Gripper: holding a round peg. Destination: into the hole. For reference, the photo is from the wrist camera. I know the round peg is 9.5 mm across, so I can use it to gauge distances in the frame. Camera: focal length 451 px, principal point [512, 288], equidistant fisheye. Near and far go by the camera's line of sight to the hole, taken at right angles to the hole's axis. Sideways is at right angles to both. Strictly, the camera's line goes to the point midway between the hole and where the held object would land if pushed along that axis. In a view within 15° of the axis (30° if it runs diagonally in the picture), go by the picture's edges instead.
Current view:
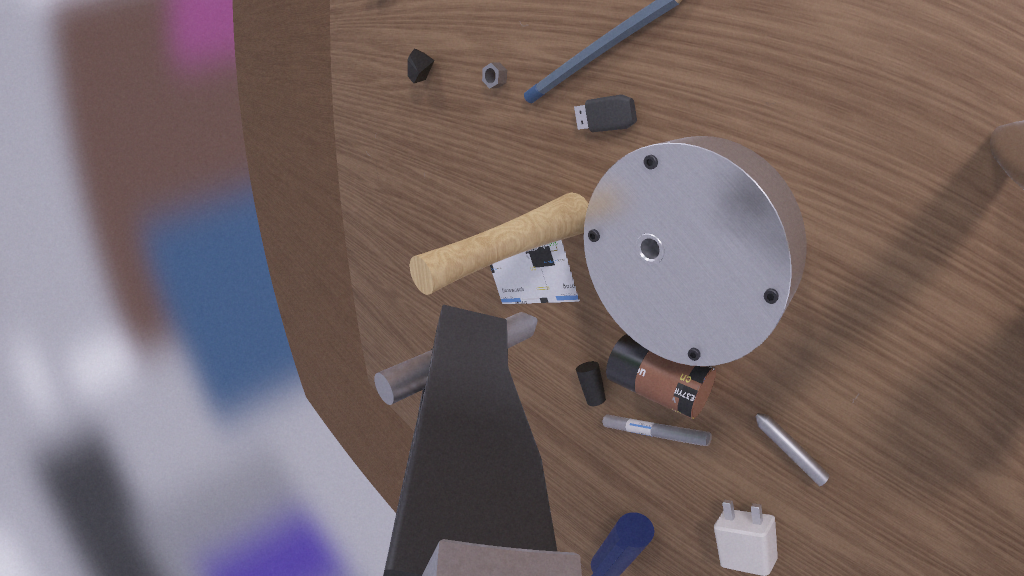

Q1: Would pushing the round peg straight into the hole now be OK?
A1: Not yet. Swing the round peg's rear end 4° toward the bottom of the picture and 6° further from the camera, pivoting on its tip. Move the round peg 1 mm toward the top of the picture. Then guide it straight in.
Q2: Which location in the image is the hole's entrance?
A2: [649, 249]
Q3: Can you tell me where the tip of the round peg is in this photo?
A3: [534, 320]
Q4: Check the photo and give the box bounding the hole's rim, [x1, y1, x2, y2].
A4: [639, 238, 658, 259]
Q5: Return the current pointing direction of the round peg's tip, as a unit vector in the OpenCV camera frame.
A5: [0.68, -0.25, 0.69]
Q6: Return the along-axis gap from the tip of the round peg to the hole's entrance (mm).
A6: 84 mm
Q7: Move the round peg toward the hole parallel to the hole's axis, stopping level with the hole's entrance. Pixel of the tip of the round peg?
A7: [650, 250]
